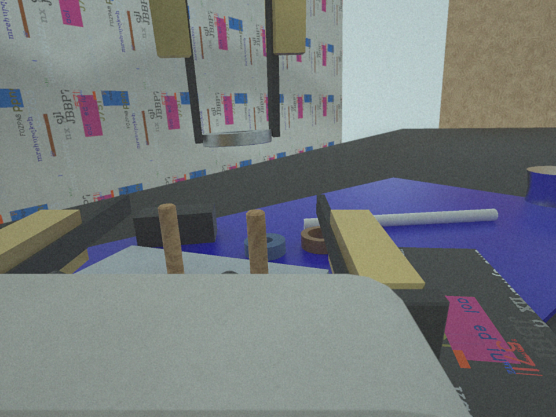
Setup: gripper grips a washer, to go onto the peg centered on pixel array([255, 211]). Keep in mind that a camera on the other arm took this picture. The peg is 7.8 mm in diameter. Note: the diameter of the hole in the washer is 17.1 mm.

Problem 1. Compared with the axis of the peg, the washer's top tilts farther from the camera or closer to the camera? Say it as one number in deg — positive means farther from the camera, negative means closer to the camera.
1
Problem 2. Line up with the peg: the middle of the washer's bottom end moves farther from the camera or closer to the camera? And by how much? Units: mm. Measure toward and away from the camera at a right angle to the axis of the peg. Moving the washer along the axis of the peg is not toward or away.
43 mm closer
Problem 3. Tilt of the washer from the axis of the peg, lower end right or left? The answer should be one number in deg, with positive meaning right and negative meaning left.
1
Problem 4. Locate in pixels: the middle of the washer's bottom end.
x=237, y=143
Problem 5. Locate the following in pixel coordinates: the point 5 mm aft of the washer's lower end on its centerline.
x=236, y=133
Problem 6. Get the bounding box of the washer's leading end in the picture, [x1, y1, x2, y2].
[203, 140, 272, 147]
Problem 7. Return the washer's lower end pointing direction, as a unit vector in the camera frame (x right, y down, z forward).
[0.06, 0.96, 0.26]
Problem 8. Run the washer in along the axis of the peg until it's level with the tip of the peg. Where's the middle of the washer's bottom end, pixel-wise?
x=241, y=189
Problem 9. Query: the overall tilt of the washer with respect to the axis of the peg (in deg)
1
